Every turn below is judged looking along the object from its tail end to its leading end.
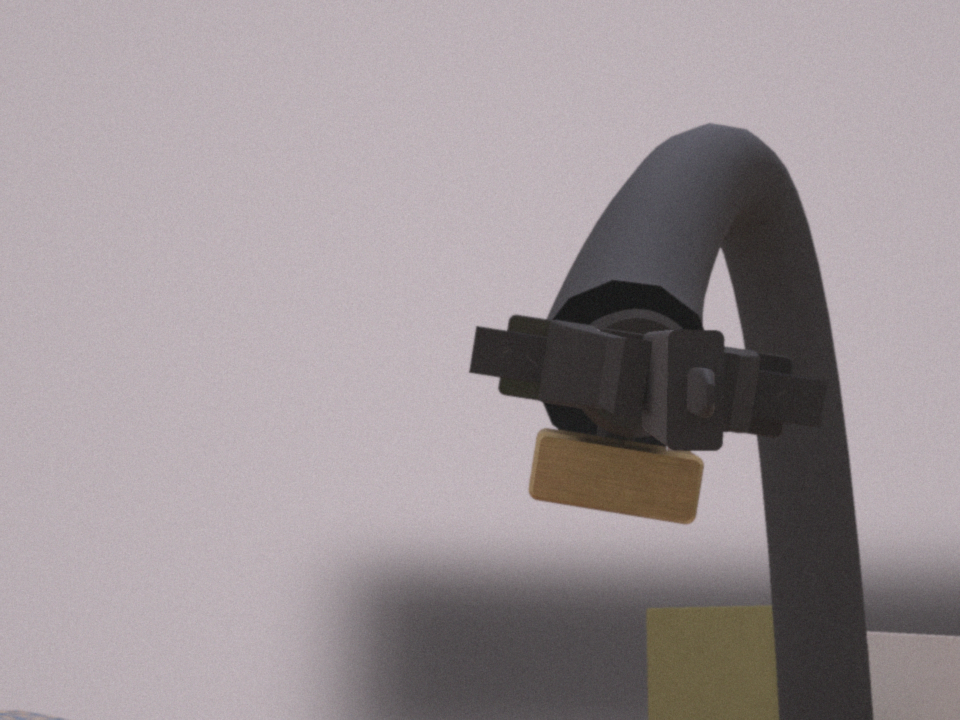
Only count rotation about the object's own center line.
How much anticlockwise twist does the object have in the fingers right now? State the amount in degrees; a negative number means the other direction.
-8
